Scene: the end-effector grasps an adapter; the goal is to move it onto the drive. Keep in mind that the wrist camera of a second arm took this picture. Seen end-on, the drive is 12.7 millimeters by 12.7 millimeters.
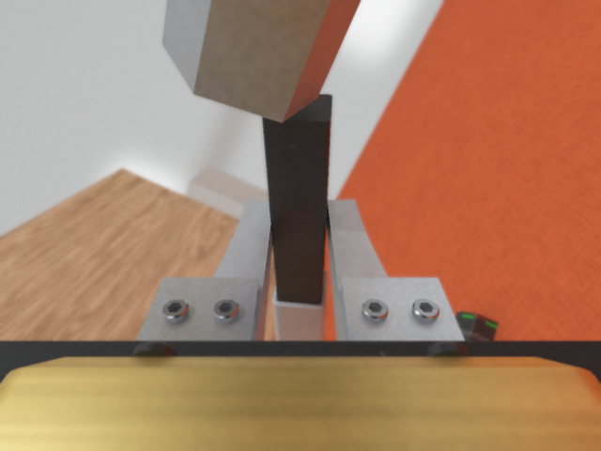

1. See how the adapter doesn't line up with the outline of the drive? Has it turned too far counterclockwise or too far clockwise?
counterclockwise
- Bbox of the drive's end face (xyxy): [260, 92, 332, 121]
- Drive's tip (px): (298, 105)
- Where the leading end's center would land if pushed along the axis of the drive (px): (247, 111)

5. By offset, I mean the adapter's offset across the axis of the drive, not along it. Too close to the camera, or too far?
Too close.

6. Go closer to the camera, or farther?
Farther.
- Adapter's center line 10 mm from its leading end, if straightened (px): (237, 11)
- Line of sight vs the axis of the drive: 67°
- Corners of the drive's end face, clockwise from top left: (272, 92), (332, 94), (329, 121), (260, 119)
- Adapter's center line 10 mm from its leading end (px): (260, 17)
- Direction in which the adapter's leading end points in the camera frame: [-0.36, 0.65, 0.67]

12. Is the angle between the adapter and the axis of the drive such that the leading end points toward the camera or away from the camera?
Away

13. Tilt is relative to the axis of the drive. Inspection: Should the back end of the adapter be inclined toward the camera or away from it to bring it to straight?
The back end should be inclined 7° away from the camera.
